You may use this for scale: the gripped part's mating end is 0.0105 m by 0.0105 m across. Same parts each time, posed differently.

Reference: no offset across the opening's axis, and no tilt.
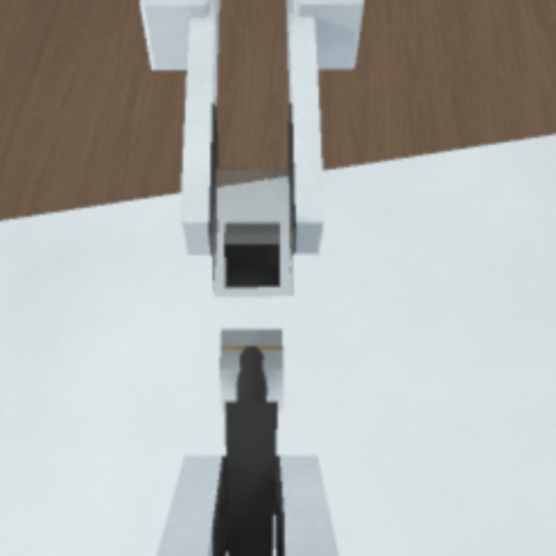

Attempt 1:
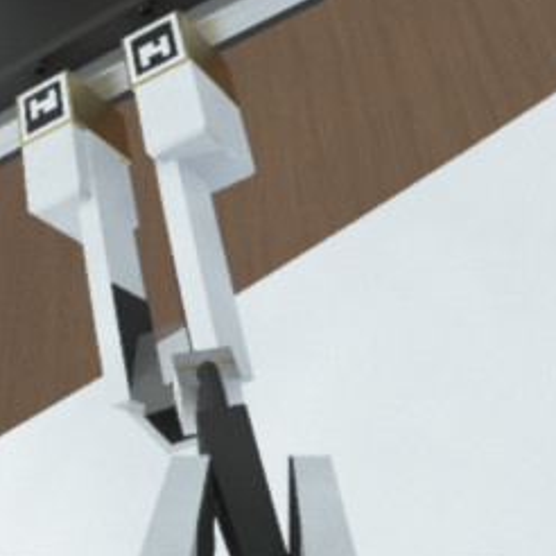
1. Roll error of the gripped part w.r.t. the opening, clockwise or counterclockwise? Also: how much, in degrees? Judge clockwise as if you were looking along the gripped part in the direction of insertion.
28 degrees clockwise
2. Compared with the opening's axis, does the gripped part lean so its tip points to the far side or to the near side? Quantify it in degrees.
10 degrees to the far side

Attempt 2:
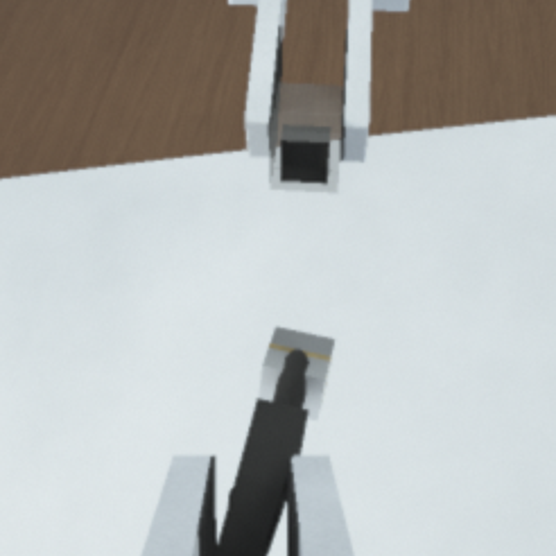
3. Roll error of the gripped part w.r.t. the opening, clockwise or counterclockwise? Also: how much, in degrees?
5 degrees clockwise
